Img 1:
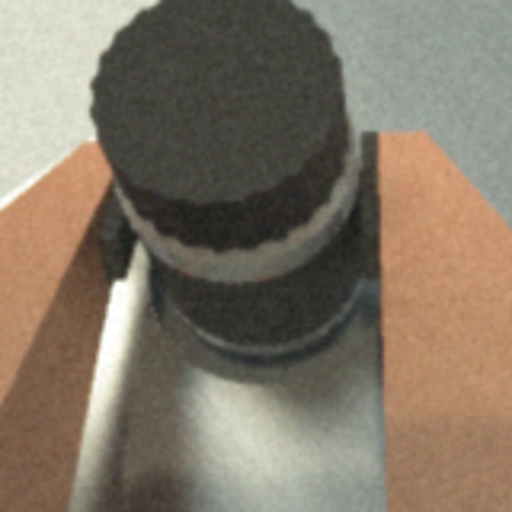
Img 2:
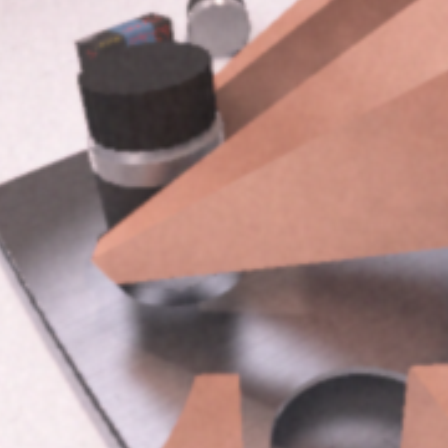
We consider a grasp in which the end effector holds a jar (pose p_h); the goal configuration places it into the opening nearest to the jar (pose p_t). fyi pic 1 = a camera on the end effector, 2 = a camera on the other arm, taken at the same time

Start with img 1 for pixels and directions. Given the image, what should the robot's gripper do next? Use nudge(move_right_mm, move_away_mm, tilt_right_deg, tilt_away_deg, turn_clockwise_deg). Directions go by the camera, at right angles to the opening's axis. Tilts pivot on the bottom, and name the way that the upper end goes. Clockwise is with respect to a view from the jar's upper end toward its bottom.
nudge(-0.4, -1.1, 0, 0, 0)
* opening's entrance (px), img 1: (265, 271)
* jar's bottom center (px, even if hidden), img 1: (265, 263)
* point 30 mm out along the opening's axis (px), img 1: (235, 174)
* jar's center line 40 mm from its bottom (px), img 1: (224, 122)
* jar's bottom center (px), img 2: (175, 256)
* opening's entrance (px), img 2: (180, 257)
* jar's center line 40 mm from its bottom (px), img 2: (149, 98)
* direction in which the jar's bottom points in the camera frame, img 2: [0.09, 0.78, 0.62]
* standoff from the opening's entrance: 0 mm
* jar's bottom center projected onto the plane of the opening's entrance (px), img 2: (175, 256)
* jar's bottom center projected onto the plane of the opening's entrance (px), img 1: (266, 263)
